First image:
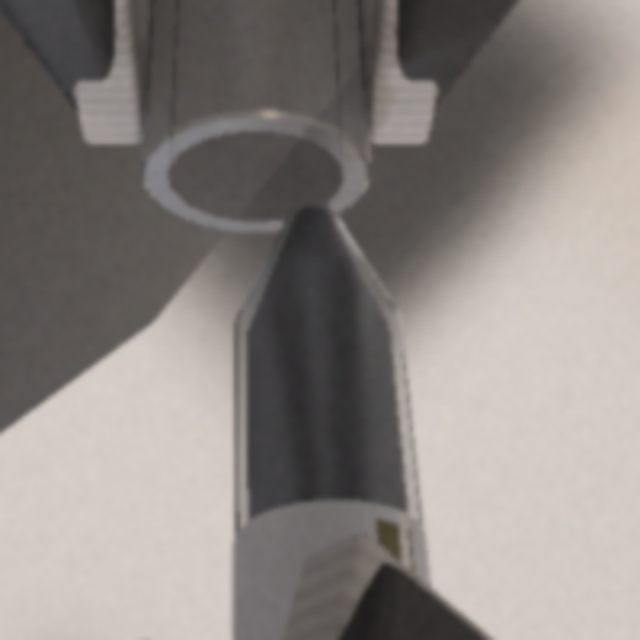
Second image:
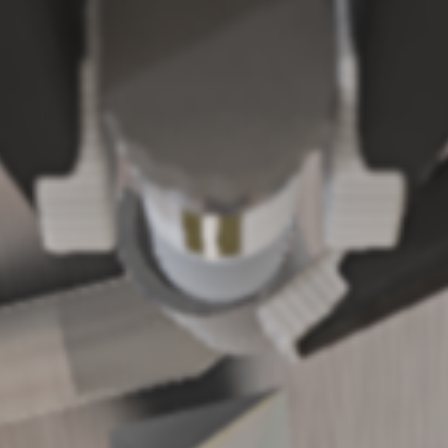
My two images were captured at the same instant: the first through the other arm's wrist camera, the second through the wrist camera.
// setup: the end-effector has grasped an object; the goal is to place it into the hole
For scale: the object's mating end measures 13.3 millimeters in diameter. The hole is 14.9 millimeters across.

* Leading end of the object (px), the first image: x=311, y=208
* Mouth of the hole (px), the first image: x=256, y=179
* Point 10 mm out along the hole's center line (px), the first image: x=256, y=285
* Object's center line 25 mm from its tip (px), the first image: x=326, y=486
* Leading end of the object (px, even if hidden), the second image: x=221, y=261
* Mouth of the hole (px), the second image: x=203, y=225
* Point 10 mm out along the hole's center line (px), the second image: x=190, y=208
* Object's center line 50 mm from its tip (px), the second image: x=219, y=104
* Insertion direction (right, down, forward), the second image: [0.13, 0.15, 0.98]
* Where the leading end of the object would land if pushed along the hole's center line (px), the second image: x=223, y=264
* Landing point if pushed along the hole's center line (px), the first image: x=310, y=185
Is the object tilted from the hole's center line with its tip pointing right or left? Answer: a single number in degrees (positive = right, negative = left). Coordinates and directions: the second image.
-7
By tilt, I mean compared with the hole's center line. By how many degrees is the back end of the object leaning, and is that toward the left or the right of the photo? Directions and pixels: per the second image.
7°, toward the right.
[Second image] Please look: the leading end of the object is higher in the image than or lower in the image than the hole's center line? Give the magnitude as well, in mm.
Lower, 4.3 mm
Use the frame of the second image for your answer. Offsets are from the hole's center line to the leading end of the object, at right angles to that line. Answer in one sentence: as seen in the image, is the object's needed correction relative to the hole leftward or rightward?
Its needed correction is leftward.
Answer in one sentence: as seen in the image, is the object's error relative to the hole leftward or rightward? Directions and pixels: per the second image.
Its error is rightward.
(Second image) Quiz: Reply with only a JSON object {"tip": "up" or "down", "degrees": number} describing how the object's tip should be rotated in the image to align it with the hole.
{"tip": "up", "degrees": 4}
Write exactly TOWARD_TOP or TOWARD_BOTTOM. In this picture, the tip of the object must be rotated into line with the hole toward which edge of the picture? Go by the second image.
TOWARD_TOP
